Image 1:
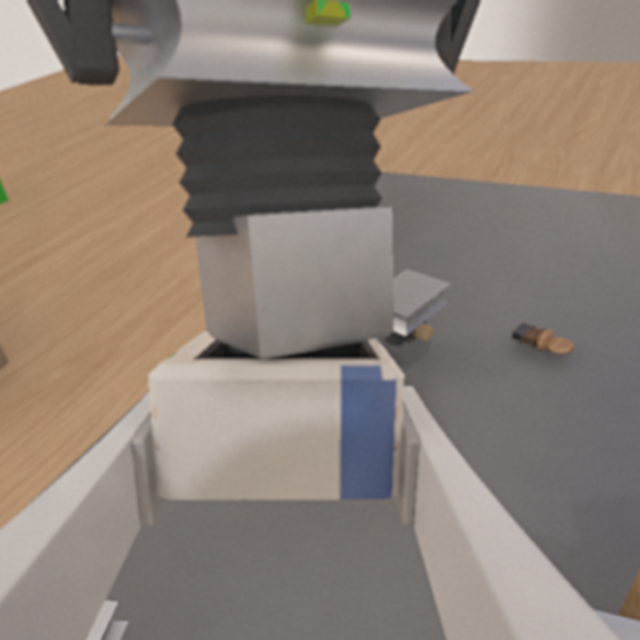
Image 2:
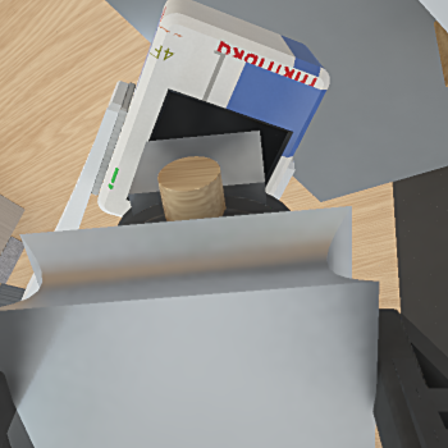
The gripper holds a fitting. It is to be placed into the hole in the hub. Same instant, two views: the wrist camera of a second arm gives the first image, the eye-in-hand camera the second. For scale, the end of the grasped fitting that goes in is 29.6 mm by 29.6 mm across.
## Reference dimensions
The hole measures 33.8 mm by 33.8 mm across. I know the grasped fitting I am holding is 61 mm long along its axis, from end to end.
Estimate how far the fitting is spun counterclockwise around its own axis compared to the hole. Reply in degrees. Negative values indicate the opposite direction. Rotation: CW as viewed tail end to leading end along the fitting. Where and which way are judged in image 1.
29

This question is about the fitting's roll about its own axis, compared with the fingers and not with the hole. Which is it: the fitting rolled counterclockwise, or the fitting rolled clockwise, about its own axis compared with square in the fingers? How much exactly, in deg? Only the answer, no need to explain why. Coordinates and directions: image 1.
counterclockwise, 6 degrees

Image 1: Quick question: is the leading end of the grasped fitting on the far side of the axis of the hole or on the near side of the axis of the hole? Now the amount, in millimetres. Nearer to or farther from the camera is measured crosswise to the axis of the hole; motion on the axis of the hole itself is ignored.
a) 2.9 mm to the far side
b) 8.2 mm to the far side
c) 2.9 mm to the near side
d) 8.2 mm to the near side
c

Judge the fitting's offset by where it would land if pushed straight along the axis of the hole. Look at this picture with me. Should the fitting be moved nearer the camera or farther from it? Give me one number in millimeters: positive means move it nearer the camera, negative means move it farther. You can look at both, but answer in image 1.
-2.9 mm

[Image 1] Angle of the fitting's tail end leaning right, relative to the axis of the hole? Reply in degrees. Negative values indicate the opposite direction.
-4

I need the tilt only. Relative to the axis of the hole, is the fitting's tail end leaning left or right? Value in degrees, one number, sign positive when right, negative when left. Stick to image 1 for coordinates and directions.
-4

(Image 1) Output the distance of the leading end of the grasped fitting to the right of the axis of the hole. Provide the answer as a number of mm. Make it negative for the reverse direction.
1.4

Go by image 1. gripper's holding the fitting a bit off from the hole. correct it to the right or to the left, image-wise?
to the left

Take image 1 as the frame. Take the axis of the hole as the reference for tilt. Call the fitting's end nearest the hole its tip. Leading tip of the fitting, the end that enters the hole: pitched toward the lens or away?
Away

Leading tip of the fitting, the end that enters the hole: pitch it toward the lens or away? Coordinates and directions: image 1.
Toward the lens

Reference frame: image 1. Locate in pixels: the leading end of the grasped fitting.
(296, 336)

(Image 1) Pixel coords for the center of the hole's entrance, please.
(289, 345)

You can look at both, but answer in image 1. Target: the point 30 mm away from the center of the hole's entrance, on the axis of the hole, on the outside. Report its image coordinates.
(288, 200)

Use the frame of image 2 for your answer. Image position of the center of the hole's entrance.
(208, 166)

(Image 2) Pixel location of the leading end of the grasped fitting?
(210, 181)

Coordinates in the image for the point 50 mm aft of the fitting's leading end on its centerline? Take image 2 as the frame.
(197, 336)

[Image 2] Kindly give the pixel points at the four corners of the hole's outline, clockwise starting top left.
(170, 93), (288, 133), (241, 230), (130, 198)

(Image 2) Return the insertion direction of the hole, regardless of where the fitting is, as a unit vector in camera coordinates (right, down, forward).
[-0.08, -0.40, 0.92]

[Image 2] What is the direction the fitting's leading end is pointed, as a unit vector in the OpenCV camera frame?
[0.00, -0.42, 0.91]

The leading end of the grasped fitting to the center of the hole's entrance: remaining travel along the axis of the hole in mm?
2.3 mm

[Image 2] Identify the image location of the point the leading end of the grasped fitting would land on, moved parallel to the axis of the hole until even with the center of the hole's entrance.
(209, 176)

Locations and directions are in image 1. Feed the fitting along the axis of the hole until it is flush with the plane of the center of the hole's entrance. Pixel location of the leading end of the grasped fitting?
(296, 347)

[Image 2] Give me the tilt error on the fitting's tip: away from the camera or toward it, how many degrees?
Toward the camera, 2°

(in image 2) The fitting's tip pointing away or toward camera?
toward

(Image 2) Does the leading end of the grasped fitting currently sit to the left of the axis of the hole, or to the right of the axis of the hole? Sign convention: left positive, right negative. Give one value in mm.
-0.2
